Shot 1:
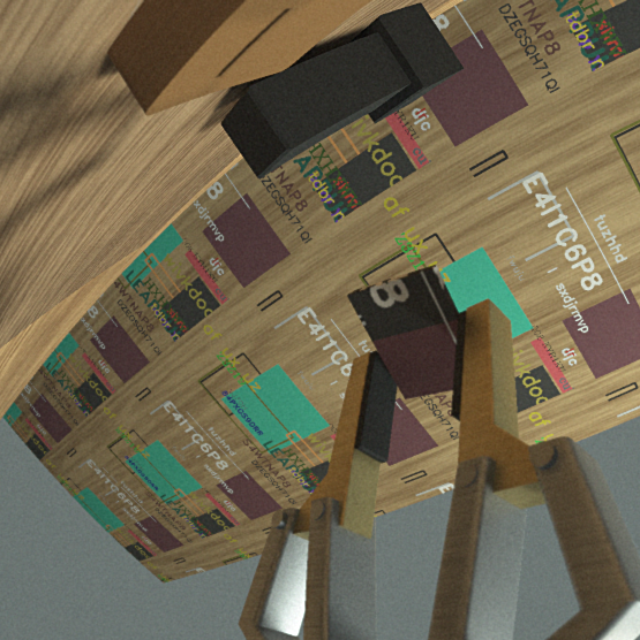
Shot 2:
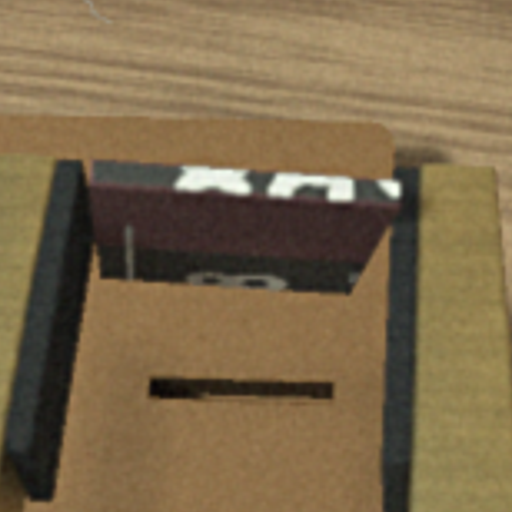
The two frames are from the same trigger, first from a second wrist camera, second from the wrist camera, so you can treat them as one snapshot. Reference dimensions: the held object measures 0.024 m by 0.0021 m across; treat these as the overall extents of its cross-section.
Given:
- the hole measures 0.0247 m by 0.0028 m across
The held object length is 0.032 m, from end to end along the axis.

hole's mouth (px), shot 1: (250, 45)
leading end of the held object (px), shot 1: (389, 280)
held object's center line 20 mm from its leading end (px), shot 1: (426, 351)
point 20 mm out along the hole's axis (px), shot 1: (299, 116)
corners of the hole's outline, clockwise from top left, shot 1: (213, 80), (285, 9), (292, 9), (220, 77)
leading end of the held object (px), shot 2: (225, 277)
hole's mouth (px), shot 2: (241, 390)
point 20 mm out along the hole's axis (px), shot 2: (224, 360)
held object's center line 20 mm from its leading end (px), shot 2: (237, 222)
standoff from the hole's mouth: 61.8 mm
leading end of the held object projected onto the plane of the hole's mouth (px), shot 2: (277, 391)
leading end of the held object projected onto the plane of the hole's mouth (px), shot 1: (236, 58)
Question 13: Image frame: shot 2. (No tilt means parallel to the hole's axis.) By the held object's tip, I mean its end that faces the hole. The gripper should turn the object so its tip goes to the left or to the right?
So the tip goes to the right.
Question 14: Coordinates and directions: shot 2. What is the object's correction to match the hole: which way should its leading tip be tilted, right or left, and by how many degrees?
Right, 9.2 degrees
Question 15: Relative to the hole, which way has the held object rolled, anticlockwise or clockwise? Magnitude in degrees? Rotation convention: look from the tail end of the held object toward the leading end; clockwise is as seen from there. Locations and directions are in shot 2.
0.0°
